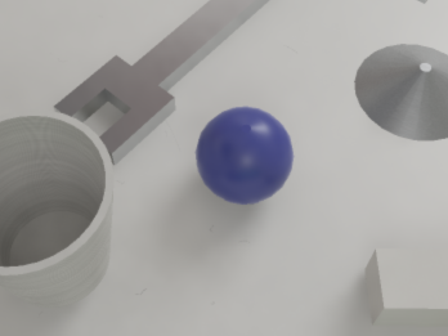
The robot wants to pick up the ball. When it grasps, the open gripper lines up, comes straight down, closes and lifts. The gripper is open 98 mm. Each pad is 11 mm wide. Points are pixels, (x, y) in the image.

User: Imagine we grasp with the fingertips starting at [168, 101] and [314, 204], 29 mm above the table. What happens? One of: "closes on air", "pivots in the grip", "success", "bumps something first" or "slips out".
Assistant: success
